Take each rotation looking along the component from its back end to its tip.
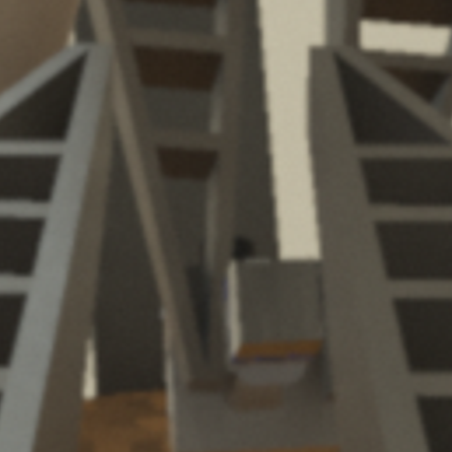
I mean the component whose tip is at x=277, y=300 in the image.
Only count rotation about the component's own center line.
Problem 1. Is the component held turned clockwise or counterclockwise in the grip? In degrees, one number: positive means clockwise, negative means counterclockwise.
7
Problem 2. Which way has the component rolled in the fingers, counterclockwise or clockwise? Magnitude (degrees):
7° clockwise
